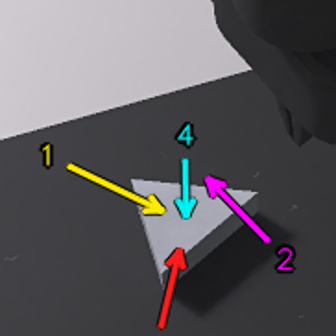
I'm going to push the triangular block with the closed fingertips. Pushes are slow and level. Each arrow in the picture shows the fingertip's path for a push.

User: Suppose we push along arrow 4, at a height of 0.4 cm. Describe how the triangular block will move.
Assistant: It slides along with almost no turn.
